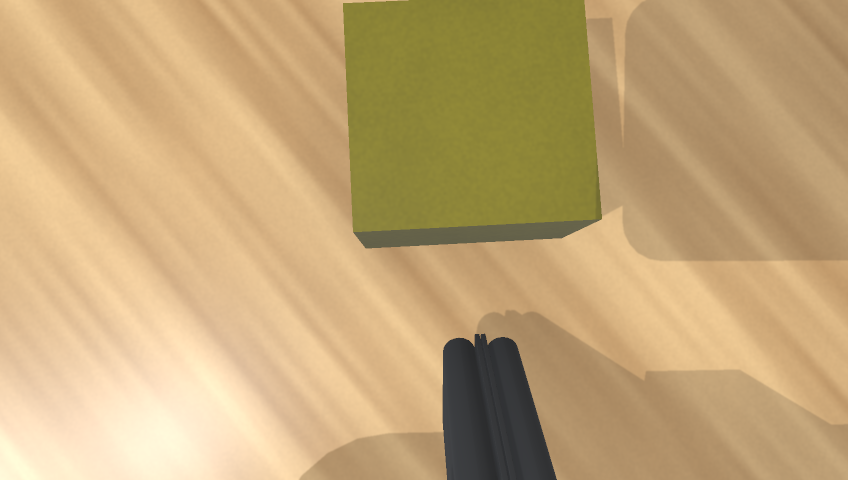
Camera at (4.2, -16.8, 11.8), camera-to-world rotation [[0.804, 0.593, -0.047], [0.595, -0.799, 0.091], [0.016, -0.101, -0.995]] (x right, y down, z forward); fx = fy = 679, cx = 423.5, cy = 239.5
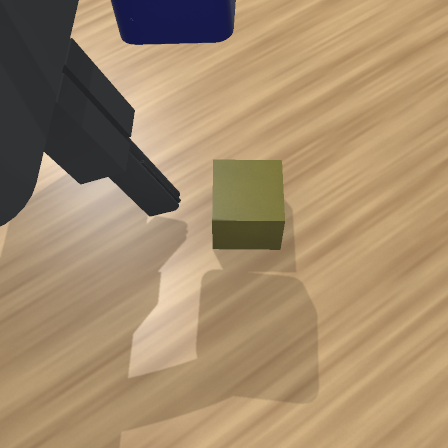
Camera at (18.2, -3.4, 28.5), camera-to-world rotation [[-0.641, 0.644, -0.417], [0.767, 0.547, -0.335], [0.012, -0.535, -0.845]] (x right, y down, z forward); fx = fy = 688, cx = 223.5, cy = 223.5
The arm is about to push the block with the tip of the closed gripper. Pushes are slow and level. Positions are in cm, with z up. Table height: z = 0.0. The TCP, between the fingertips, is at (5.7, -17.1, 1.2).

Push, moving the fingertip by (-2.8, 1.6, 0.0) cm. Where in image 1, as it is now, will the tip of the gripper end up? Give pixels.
(394, 191)

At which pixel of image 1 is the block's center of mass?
(463, 133)

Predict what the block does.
It slides, and turns clockwise by about 30° (seen from above).
